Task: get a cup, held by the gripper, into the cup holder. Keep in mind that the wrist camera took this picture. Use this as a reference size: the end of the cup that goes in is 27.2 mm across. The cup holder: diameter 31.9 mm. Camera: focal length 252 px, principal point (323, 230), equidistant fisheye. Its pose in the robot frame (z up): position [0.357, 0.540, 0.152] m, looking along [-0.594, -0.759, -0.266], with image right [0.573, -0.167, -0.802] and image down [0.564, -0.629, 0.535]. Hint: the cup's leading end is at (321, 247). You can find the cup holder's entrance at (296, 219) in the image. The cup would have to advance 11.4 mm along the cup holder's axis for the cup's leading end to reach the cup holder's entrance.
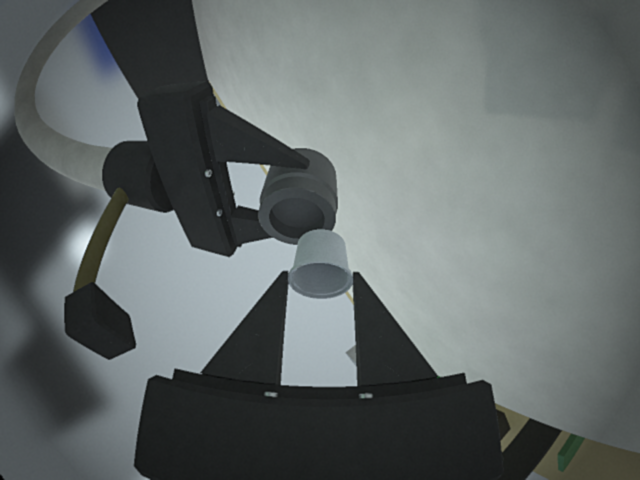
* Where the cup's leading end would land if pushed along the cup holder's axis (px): (321, 232)
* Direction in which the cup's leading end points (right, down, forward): [0.02, -0.68, 0.73]
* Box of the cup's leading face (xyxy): [297, 229, 345, 262]

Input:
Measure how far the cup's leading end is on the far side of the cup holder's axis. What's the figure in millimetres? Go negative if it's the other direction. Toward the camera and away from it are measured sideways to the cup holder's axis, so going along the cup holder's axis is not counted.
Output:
9

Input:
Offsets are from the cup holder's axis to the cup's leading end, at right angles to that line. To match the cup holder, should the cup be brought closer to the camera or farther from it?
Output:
Closer

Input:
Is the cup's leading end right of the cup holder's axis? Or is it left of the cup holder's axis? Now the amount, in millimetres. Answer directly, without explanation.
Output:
Right, 15 mm

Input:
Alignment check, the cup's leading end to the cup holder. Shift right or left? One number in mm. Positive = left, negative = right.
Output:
15

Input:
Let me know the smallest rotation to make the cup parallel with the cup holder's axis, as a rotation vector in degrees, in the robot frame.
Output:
[1, 0, -2]

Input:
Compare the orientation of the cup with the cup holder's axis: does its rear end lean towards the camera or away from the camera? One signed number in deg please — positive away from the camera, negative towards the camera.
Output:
-2

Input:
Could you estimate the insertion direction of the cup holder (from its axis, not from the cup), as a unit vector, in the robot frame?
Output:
[-0.81, -0.08, -0.57]
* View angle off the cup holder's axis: 44 degrees
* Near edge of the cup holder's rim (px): (297, 197)
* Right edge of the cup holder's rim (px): (324, 221)

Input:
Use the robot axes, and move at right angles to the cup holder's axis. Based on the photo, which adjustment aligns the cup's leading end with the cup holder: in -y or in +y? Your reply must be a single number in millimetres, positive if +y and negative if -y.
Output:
12
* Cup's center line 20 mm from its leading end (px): (320, 275)
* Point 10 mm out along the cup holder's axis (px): (295, 232)
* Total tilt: 3 degrees
